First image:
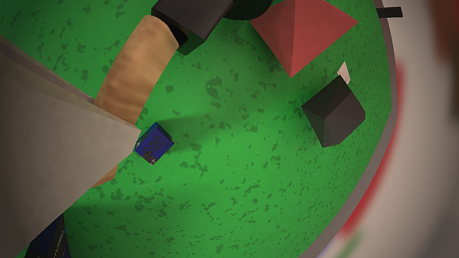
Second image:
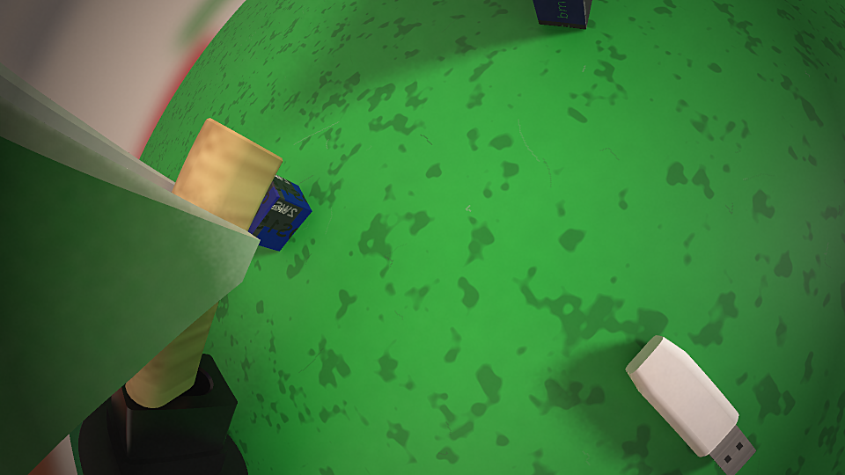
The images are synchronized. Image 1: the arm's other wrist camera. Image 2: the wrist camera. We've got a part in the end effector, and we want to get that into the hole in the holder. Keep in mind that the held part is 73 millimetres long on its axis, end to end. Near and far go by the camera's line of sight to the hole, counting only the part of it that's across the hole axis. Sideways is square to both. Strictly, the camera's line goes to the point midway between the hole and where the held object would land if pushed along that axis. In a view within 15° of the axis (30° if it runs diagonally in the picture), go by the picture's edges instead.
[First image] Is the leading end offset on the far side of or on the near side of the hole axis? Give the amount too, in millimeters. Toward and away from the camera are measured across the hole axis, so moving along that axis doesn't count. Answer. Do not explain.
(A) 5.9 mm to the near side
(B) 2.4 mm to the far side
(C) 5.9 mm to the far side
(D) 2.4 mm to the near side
A

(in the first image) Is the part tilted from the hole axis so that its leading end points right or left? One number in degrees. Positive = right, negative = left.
0

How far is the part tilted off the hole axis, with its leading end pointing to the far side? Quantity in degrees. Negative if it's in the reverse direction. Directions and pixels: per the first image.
0

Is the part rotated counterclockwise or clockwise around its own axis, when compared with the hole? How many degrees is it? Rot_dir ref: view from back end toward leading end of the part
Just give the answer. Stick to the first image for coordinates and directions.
Counterclockwise, 30°
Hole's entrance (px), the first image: (172, 36)
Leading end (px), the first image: (163, 31)
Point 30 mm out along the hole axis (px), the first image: (138, 91)
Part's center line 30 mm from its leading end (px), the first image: (126, 91)
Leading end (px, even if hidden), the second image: (161, 383)
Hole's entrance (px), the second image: (174, 378)
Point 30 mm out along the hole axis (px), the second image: (194, 300)
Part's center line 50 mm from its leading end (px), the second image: (205, 228)
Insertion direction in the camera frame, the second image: [-0.49, 0.87, 0.00]
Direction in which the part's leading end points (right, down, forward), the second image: [-0.49, 0.87, 0.00]
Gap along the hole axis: 2.2 mm
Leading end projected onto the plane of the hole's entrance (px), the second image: (160, 388)
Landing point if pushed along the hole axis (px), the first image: (165, 27)
